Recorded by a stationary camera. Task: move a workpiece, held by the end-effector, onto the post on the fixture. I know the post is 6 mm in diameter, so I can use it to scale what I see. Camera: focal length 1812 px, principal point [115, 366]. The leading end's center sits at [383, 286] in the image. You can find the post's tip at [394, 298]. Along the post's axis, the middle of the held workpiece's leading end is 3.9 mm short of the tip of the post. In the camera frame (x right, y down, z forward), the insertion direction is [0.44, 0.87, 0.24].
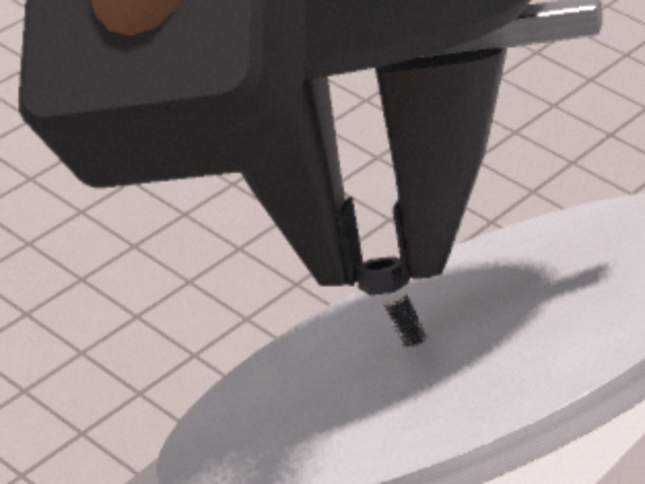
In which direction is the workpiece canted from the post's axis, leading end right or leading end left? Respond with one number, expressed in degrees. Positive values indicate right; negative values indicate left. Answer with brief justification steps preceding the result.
Leading end at [383, 286]
10 mm back along its center line: [376, 243]
If it were straight, that would be at [364, 246]
The difference has a component of 12.0 px right
At about 4.74 px/mm, that's 12.0 / 4.74 = 2.5 mm
Its back end leans asin(2.5 / 10) = 14° that way, so its leading end points left
Answer: -14
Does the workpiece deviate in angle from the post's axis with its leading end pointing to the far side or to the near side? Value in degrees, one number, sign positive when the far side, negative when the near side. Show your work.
Leading end at [383, 286]
10 mm back along its center line: [376, 243]
If it were straight, that would be at [364, 246]
The difference has a component of 0.9 px to the near side
At about 1.11 px/mm, that's 0.9 / 1.11 = 0.8 mm
Its back end leans asin(0.8 / 10) = 5° that way, so its leading end points to the far side
Answer: 5
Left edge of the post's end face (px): [382, 303]
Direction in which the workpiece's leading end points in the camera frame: [0.20, 0.92, 0.34]
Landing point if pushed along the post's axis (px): [391, 302]
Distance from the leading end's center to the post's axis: 2.3 mm
